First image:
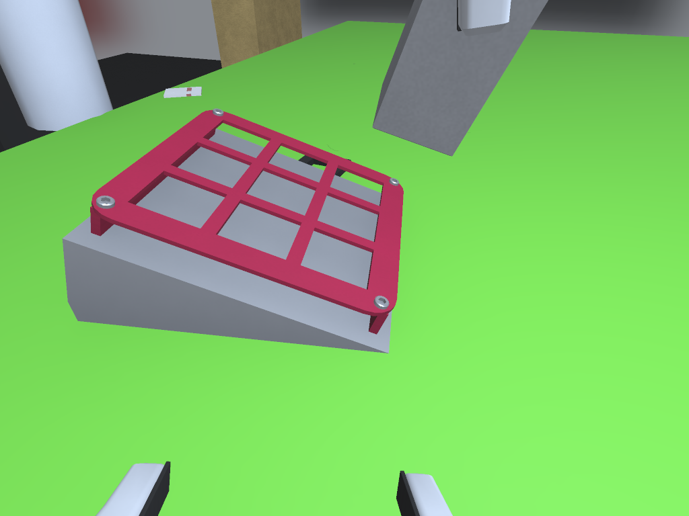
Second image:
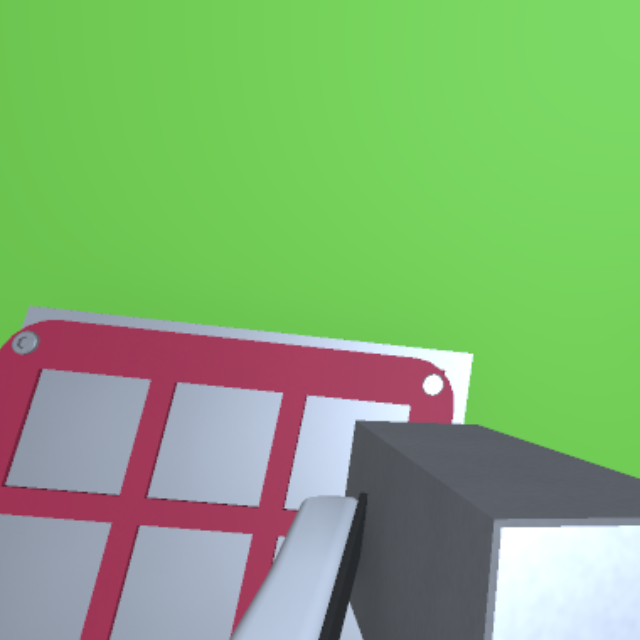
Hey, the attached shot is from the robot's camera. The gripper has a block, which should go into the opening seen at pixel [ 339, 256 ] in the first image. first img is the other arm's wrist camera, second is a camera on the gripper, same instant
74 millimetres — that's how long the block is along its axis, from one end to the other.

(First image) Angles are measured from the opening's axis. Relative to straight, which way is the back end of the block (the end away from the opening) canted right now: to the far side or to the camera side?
Camera side

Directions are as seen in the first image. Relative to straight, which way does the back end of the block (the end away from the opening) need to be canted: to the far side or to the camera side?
Far side

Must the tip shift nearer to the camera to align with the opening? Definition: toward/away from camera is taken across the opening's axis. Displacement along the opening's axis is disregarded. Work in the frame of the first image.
no

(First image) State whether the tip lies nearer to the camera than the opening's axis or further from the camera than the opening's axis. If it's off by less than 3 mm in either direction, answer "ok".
nearer
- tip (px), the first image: [415, 119]
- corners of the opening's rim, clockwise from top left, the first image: [314, 227], [373, 249], [367, 289], [300, 265]
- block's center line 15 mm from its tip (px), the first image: [444, 59]
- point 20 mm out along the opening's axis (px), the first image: [359, 210]
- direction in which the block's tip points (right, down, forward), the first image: [-0.28, 0.57, 0.77]
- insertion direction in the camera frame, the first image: [-0.33, 0.73, 0.59]
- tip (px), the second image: [410, 489]
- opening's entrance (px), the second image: [348, 456]
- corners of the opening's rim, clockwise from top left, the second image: [306, 395], [410, 405], [392, 519], [282, 509]
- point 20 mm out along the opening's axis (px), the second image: [333, 465]
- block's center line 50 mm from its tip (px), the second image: [510, 581]
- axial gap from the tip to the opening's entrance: 0.0579 m
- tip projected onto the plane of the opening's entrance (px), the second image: [426, 455]
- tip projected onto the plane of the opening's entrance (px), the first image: [336, 289]
